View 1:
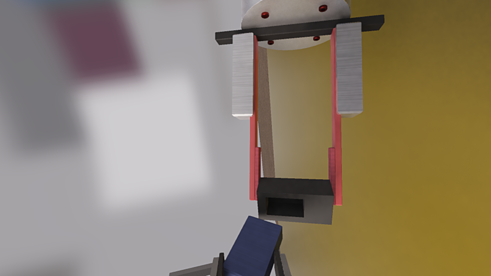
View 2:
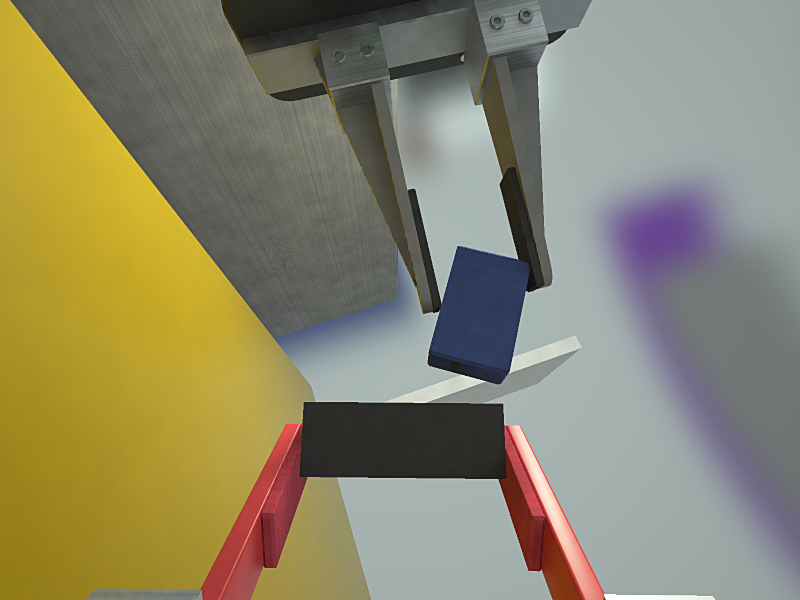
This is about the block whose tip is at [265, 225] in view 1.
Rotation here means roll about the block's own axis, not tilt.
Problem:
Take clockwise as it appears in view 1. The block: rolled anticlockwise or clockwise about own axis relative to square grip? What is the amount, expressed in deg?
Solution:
Anticlockwise, 5 degrees
